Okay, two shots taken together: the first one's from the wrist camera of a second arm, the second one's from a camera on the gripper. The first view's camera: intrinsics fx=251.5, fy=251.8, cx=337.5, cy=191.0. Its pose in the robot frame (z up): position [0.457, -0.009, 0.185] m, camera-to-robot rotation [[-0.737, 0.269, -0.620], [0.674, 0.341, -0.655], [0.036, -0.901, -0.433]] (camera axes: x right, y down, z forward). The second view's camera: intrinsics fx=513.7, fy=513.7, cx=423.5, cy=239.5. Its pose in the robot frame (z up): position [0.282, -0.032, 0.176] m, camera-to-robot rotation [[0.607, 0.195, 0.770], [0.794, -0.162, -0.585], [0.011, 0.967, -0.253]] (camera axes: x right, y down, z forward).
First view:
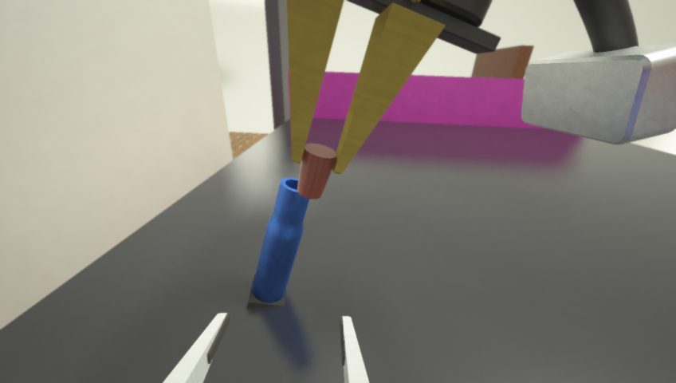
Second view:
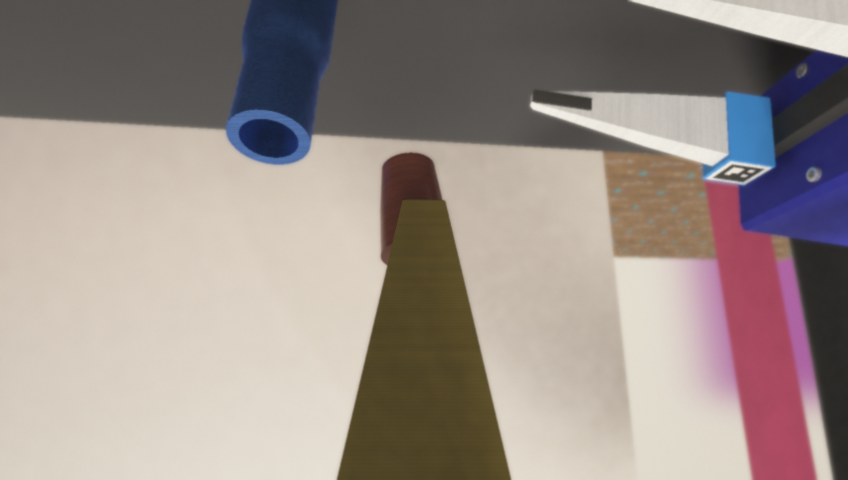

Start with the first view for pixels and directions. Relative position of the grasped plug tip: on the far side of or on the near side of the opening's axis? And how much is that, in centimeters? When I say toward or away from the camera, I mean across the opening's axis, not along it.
4.0 cm to the near side
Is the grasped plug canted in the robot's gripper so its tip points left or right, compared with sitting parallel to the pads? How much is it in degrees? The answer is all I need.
2° right
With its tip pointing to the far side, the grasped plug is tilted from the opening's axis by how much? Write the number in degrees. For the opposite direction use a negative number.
6
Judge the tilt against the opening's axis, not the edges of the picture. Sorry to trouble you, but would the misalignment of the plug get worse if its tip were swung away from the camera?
Yes
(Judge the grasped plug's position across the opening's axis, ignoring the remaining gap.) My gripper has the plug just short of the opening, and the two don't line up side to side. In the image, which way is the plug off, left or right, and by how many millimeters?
Right, 9 mm
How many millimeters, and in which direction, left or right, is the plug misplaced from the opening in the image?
9 mm, right
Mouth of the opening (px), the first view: [296, 184]
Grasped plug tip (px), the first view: [309, 192]
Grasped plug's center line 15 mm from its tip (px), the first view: [315, 168]
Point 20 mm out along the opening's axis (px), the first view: [303, 159]
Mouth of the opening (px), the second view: [269, 139]
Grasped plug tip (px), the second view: [408, 169]
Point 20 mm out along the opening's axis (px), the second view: [257, 195]
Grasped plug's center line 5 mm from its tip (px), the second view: [409, 184]
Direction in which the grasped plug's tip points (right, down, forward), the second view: [-0.09, -0.88, 0.47]
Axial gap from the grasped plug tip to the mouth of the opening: 1.6 cm
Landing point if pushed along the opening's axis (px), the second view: [408, 124]
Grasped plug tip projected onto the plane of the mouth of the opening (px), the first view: [302, 215]
